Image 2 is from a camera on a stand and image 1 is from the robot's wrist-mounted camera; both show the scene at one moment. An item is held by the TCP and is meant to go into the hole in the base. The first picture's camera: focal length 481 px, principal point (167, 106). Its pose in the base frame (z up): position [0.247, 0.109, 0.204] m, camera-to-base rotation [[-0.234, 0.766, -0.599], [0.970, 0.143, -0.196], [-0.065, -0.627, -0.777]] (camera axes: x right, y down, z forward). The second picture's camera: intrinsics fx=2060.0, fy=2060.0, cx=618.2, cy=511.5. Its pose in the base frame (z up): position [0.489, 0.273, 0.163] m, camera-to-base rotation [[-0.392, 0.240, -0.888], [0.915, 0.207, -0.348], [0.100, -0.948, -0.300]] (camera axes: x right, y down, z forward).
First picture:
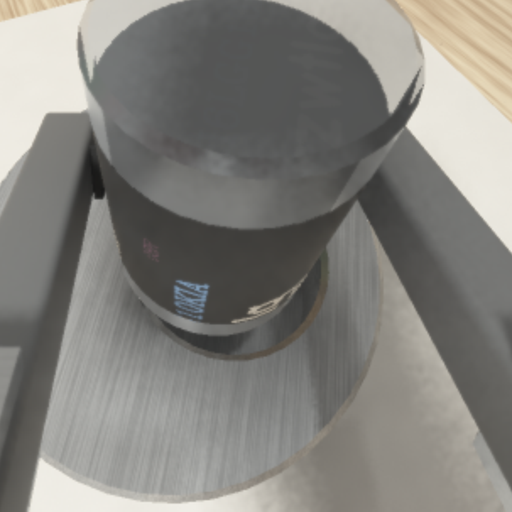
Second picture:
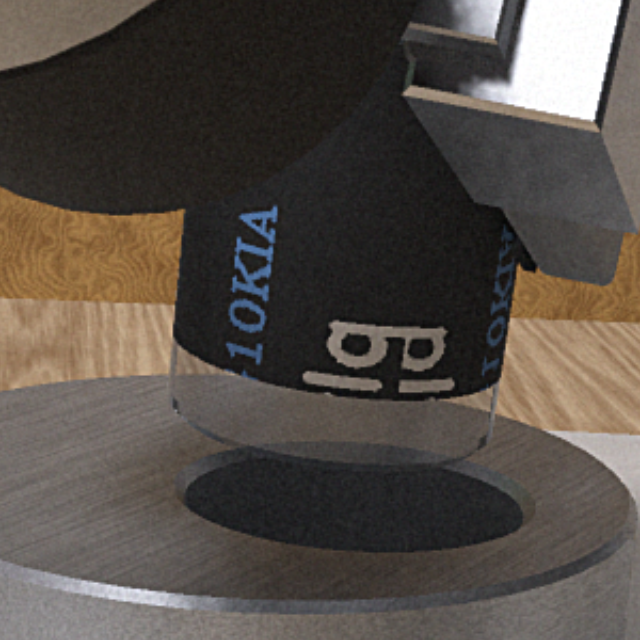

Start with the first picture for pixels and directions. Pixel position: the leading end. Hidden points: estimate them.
(210, 237)
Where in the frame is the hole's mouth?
(227, 252)
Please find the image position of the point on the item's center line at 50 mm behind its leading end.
(226, 145)
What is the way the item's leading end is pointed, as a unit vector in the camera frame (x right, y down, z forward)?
[0.00, 0.62, 0.78]
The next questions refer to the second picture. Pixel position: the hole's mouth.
(356, 492)
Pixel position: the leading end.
(330, 420)
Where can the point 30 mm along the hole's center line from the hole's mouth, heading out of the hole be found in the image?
(367, 325)
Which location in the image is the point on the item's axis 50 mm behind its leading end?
(365, 135)
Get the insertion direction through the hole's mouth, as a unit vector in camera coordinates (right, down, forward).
[-0.10, 0.95, 0.30]
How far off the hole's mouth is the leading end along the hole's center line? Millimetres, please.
12.2 mm
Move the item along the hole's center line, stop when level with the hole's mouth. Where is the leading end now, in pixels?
(326, 487)
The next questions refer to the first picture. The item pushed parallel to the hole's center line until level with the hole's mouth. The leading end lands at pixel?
(210, 252)
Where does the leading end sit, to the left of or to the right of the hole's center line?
left
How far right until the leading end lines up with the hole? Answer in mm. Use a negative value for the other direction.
5.5
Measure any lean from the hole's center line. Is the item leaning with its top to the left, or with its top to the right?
Top to the right
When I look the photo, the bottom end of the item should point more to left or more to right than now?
right
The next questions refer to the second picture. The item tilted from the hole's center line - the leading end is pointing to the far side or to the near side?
far side
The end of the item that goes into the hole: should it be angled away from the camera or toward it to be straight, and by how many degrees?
Toward the camera, 2°
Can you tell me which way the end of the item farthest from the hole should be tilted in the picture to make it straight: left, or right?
Left
